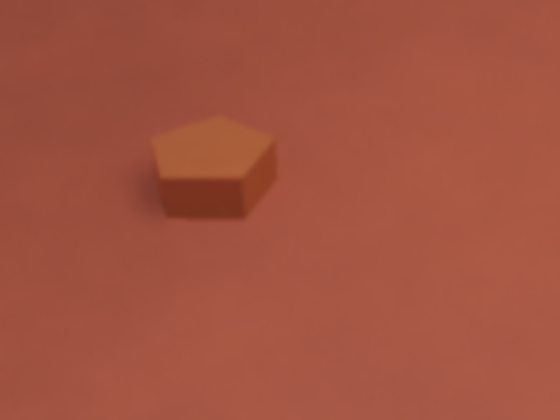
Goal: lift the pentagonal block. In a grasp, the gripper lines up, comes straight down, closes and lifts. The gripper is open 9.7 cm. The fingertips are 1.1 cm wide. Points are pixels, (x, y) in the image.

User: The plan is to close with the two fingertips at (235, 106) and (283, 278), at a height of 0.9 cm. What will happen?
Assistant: It slips out as the fingers close.
